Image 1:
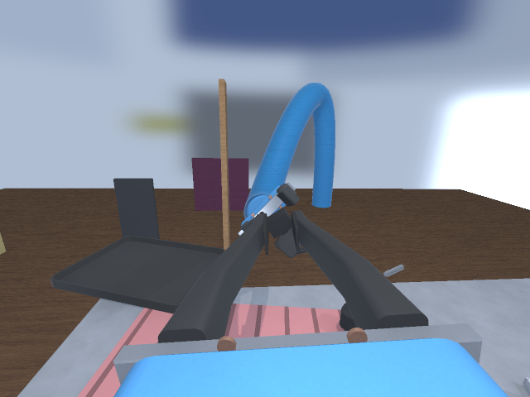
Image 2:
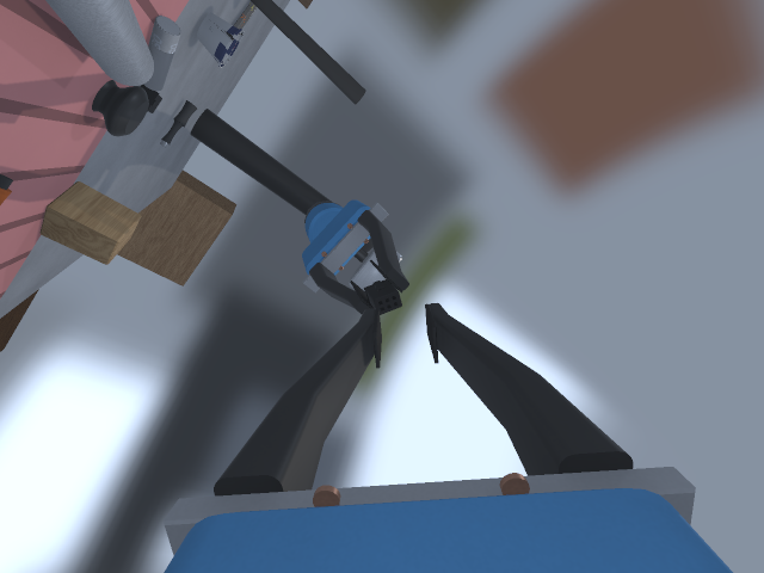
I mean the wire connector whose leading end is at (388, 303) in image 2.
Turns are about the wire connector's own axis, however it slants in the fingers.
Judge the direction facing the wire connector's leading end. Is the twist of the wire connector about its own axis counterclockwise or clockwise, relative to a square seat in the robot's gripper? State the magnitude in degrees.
29° clockwise
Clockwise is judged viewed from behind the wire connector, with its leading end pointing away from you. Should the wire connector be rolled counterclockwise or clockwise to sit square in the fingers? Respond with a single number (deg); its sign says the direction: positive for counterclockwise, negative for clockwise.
-29
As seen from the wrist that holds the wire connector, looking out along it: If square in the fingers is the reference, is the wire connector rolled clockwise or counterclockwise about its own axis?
Counterclockwise
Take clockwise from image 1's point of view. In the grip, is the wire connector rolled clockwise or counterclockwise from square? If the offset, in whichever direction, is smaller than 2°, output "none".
Counterclockwise
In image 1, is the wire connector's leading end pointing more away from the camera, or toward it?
Away
